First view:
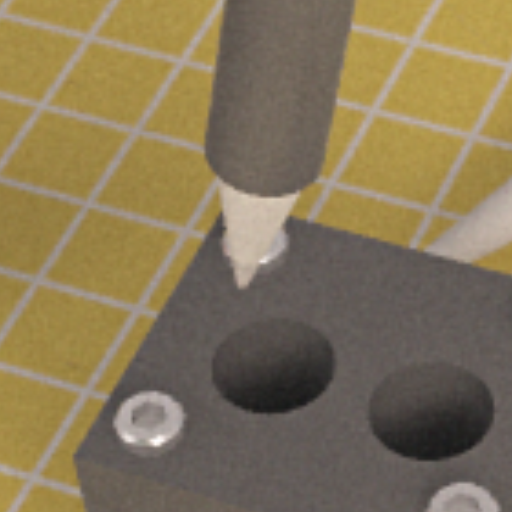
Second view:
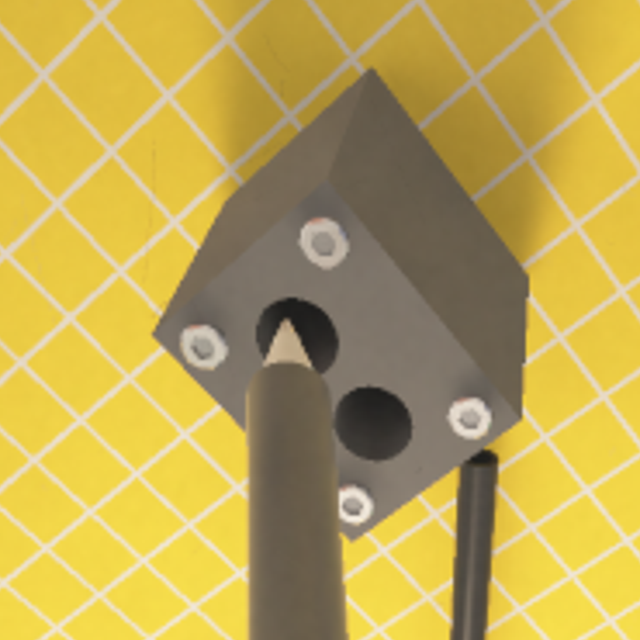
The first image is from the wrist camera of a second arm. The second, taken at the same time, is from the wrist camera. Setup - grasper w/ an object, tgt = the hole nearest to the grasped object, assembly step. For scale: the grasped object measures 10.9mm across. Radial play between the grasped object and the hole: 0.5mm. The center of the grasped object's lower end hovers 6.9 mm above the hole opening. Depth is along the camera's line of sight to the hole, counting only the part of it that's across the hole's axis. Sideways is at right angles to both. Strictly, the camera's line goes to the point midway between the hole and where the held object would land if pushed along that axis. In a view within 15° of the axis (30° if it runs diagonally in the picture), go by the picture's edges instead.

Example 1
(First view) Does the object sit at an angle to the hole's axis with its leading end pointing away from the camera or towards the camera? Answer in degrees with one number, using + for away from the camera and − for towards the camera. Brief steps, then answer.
If it were straight, the object would be seen about 42° from end-on
It's seen about 39° from end-on
Its tail end leans 42 - 39 = 3° towards the camera, so its leading end points away from the camera
Final answer: 3

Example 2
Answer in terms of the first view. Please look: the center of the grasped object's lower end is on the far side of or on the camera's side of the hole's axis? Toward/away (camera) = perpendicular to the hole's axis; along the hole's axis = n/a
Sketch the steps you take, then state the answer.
The first view: leading end at (242, 283), hole at (273, 365)
The second view: leading end at (286, 322), hole at (297, 339)
Let g be the gap along the axis, d the offset away from the first view's camera, and s the offset to the right in the first view
s ≈ -1.9 mm
In the first view it looks 8.1 mm out along the axis: 0.65 g + 0.76 d = 8.1
In the second view it looks -1.4 mm out along the axis: 0.42 g - 0.91 d - 0.05 s = -1.4
Solving: g = 6.8 mm, d = 4.8 mm
Final answer: far side

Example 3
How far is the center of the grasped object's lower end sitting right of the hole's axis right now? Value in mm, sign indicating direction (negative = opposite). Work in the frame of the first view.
-1.9
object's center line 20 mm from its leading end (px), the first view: (266, 142)
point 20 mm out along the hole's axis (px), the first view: (254, 222)
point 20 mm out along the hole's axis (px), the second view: (275, 400)
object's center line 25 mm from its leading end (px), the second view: (290, 427)
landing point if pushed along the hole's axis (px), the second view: (293, 303)
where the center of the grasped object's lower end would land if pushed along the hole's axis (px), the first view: (248, 330)

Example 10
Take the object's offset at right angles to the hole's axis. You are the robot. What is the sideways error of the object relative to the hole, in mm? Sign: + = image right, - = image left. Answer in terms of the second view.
-2.2 mm

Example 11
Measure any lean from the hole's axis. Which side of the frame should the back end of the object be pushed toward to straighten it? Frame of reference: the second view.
Left

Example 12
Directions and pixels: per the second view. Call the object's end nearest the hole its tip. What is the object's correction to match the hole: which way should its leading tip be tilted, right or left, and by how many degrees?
Right, 11 degrees
